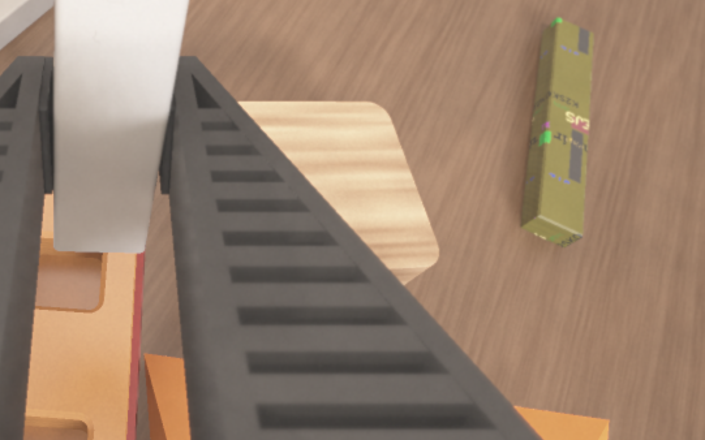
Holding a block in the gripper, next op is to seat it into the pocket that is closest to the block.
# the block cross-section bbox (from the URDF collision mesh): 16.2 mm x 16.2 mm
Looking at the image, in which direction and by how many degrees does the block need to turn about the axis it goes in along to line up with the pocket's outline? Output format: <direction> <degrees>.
clockwise 4.2
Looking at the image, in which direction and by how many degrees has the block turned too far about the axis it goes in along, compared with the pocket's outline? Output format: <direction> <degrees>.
counterclockwise 4.2
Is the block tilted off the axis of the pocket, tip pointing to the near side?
yes
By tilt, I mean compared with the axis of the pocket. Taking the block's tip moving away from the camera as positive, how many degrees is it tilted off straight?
-8.0°
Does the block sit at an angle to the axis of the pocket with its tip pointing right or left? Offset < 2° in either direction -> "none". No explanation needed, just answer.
left
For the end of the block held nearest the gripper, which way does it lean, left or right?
right
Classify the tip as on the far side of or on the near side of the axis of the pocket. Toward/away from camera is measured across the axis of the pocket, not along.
near side
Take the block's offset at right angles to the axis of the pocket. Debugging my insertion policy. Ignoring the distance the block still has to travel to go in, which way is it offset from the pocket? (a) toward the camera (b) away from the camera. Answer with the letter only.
a
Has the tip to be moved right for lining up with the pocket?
no
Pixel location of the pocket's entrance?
(64, 270)
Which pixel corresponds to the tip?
(99, 215)
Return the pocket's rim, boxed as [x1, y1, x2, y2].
[23, 234, 103, 308]
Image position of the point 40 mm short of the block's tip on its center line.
(113, 54)
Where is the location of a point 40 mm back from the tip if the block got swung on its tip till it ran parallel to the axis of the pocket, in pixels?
(99, 84)
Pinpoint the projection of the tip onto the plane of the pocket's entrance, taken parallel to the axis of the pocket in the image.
(99, 319)
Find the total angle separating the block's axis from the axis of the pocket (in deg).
8.6°
